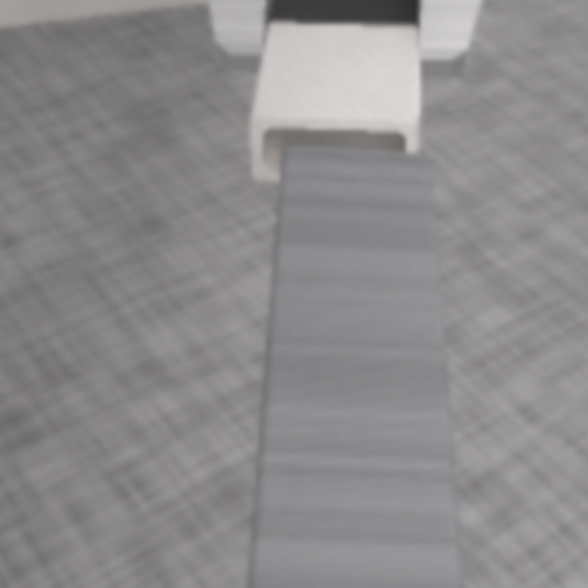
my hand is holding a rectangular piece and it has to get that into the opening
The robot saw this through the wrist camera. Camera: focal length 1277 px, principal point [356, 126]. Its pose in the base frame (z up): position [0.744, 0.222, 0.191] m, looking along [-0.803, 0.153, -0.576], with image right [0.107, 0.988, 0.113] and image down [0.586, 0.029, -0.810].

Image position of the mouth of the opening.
[334, 152]
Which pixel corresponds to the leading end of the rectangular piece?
[355, 171]
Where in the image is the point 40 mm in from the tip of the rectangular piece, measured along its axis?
[354, 488]
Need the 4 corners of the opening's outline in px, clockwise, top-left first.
[261, 127], [407, 131], [405, 176], [263, 172]
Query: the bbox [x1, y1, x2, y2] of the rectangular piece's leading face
[279, 145, 433, 197]
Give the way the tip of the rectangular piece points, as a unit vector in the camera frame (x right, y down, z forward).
[0.00, -0.59, 0.80]
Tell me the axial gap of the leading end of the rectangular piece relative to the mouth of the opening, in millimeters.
10 mm
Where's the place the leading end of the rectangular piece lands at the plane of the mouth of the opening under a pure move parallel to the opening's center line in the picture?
[359, 115]
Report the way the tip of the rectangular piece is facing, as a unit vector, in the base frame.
[-0.99, 0.11, 0.02]
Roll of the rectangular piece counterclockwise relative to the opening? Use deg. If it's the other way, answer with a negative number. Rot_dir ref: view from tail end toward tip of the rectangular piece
-3.8
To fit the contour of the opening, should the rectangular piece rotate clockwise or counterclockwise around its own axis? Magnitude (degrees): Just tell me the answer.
Counterclockwise, 3.8°
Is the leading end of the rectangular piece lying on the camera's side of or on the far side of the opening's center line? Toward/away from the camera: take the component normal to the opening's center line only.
Camera's side
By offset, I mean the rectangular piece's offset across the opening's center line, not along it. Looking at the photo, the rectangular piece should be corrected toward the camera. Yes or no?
No
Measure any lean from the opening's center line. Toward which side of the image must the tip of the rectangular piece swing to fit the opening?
Right
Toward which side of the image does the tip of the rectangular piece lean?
Left
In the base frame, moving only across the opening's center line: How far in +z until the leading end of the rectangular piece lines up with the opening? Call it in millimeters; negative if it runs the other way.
-5
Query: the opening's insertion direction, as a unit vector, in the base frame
[-0.99, 0.15, 0.02]
